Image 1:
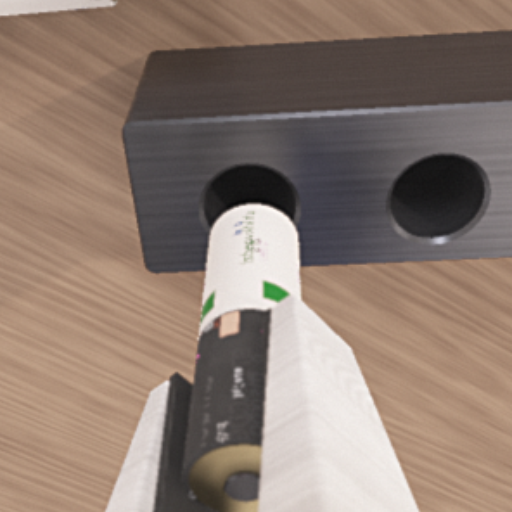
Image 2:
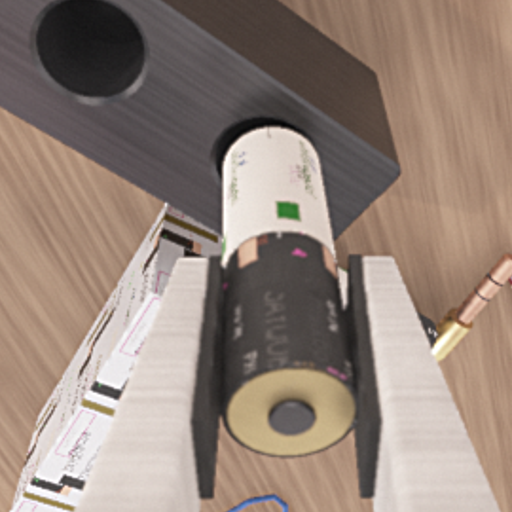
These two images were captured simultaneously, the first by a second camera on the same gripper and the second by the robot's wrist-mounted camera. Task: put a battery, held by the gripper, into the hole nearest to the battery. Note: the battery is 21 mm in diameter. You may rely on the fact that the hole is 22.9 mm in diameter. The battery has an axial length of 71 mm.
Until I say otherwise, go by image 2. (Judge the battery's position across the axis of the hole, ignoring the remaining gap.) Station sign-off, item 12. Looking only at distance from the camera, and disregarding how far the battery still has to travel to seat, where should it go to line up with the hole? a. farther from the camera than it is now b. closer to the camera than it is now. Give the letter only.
a
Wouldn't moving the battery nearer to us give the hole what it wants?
No
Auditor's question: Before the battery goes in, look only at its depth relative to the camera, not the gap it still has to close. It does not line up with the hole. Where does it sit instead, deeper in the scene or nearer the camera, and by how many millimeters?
Nearer the camera, 3.7 mm
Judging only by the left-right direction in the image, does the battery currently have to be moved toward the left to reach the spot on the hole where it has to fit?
Yes
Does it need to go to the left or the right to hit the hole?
left
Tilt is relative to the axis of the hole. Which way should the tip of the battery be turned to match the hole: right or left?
Right
